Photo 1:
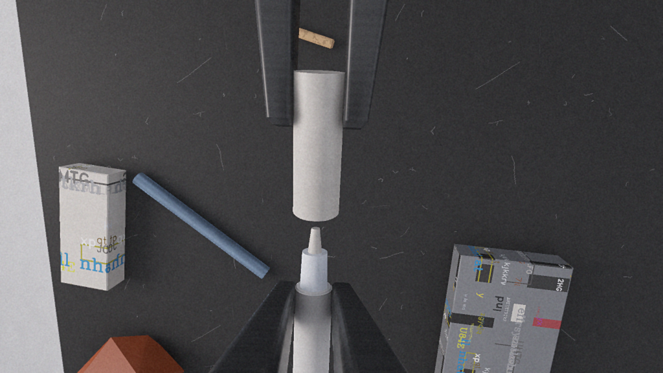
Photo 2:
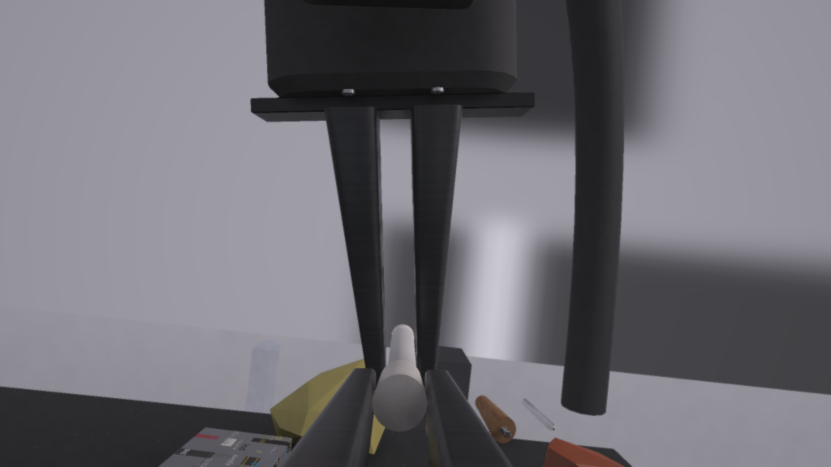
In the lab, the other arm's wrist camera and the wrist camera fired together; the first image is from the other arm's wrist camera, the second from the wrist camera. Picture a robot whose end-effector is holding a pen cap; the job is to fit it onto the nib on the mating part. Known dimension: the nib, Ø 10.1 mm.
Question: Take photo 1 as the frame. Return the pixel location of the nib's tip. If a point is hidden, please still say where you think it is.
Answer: [315, 228]
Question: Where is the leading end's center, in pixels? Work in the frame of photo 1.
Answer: [315, 212]
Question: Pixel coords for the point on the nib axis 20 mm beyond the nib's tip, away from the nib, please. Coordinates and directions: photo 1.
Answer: [317, 173]
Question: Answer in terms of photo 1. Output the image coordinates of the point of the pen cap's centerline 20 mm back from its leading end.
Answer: [317, 152]
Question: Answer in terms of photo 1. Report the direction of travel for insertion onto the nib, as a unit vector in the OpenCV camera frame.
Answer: [-0.04, 0.98, 0.19]
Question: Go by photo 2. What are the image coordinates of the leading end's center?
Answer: [400, 381]
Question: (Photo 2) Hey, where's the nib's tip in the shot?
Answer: [401, 404]
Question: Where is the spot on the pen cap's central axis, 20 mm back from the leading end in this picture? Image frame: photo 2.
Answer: [400, 389]
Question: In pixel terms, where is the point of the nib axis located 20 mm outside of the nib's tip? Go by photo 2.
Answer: [401, 425]
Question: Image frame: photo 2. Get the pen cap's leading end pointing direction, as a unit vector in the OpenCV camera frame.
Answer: [-0.03, 0.17, 0.99]
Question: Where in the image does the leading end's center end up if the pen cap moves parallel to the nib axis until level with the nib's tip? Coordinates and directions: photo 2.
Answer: [400, 373]
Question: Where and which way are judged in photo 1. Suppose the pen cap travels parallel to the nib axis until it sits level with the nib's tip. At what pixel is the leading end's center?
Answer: [315, 238]
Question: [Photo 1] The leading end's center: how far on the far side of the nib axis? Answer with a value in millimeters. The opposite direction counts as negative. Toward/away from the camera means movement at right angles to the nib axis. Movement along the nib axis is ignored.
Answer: -11.5
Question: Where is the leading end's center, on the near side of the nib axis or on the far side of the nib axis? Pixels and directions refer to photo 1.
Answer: near side
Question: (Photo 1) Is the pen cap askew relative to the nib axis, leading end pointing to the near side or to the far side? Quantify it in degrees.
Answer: 9 degrees to the far side
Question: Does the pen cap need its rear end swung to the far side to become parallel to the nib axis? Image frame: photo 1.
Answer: yes
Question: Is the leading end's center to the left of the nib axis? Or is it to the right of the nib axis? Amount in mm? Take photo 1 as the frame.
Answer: 0.1 mm left
